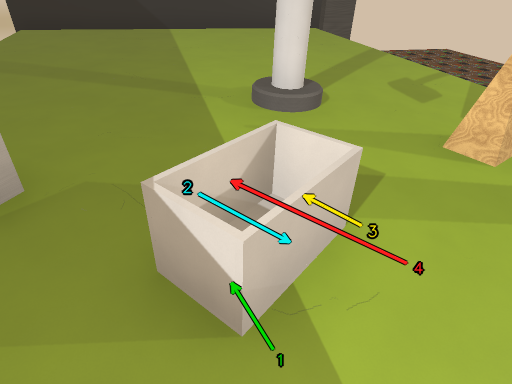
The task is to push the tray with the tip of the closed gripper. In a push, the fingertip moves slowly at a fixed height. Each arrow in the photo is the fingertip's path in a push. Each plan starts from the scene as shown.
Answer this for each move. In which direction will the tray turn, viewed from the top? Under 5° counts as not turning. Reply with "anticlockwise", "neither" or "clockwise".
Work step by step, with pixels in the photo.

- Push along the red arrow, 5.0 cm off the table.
Center of mass: (261, 215)
Path: (405, 262) to (232, 181)
Looking along the push, its line passes 1.6 cm left of the center of mass.
Pushing on the left turns it clockwise.
Answer: clockwise

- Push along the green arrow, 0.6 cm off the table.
Center of mass: (261, 215)
Path: (272, 348) to (232, 283)
Looking along the push, its line passes 2.9 cm left of the center of mass.
Pushing on the left turns it clockwise.
Answer: clockwise
